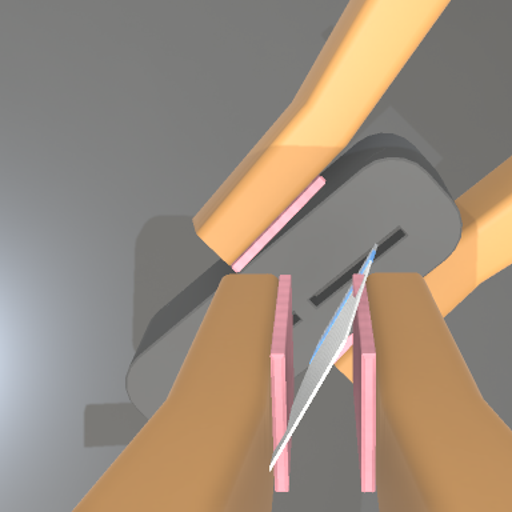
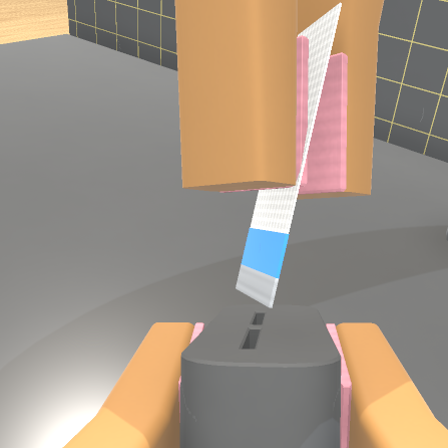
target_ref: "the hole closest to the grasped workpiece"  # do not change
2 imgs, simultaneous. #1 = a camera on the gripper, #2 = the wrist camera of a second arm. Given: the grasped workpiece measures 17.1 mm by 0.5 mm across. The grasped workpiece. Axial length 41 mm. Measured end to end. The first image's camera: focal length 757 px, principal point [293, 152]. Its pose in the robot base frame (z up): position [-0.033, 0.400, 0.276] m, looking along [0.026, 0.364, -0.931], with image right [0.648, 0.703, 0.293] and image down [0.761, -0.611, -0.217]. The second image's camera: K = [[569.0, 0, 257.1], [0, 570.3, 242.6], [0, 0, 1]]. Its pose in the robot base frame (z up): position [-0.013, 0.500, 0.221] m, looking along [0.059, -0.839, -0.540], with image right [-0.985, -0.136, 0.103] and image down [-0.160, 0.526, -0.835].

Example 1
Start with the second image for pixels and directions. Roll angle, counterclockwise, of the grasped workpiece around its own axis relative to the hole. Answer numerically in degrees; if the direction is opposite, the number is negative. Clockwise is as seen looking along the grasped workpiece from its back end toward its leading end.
+20

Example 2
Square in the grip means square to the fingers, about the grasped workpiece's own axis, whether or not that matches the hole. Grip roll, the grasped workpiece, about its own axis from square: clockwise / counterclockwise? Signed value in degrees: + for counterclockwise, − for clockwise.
-30

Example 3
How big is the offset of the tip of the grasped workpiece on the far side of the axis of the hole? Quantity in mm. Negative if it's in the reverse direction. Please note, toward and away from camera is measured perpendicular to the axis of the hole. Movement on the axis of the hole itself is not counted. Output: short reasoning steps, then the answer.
The second image: leading end at [251, 297], hole at [251, 336]
The first image: leading end at [348, 292], hole at [356, 268]
Let g be the gap along the axis, d the offset away from the second image's camera, and s the offset to the right in the second image
s ≈ 0.0 mm
In the second image it looks 5.7 mm out along the axis: 0.99 g + 0.16 d = 5.7
In the first image it looks -1.7 mm across the axis (right is positive): -0.79 d - 0.61 s = -1.7
Solving: g = 5.4 mm, d = 2.2 mm
Answer: +2.2

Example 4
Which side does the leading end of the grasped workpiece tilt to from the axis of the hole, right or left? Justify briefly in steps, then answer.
Leading end at [251, 297]
30 mm back along its center line: [298, 97]
If it were straight, that would be at [254, 92]
The difference has a component of 43.9 px right
At about 6.83 px/mm, that's 43.9 / 6.83 = 6.4 mm
Its back end leans asin(6.4 / 30) = 12° that way, so its leading end points left
Answer: Left
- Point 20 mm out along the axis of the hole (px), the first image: [364, 330]
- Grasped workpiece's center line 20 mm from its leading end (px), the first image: [330, 338]
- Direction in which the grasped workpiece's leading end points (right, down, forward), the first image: [0.18, -0.10, 0.98]
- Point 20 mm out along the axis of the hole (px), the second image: [253, 196]
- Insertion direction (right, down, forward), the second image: [-0.01, 1.00, 0.00]
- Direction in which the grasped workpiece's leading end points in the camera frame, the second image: [-0.23, 0.97, 0.00]
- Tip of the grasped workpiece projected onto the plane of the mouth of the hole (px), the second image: [251, 334]
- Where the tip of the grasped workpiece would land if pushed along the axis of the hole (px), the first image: [346, 277]
